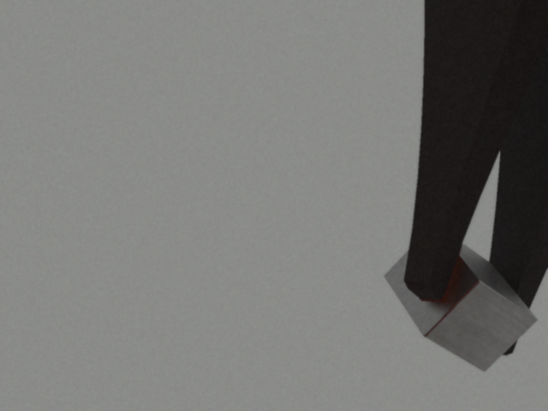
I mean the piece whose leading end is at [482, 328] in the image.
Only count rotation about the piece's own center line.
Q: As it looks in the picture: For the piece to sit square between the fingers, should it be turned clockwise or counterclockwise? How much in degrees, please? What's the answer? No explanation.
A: clockwise, 7°

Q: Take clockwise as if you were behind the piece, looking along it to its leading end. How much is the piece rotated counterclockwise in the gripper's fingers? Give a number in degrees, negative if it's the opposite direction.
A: -7

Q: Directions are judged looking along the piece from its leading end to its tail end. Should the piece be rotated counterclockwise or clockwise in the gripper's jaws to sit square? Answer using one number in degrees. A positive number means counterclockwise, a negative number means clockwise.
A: -7
